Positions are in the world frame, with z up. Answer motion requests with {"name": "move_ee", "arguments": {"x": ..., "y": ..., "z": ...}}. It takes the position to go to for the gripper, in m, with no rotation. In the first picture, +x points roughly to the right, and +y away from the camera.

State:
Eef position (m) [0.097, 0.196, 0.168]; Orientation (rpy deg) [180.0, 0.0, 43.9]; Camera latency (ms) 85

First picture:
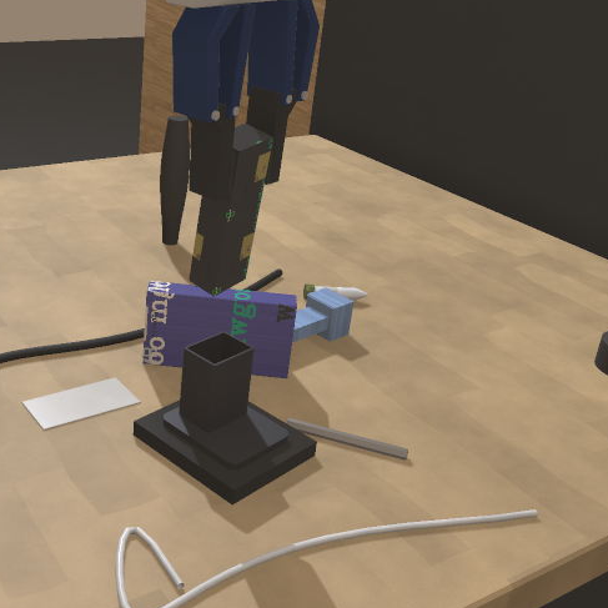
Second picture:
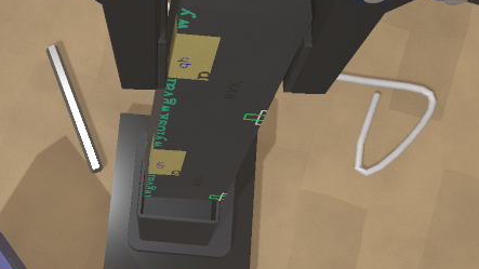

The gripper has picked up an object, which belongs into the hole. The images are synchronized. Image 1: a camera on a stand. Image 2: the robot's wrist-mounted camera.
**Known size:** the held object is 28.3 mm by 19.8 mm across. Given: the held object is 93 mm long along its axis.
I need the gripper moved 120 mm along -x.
{"name": "move_ee", "arguments": {"x": -0.023, "y": 0.196, "z": 0.168}}
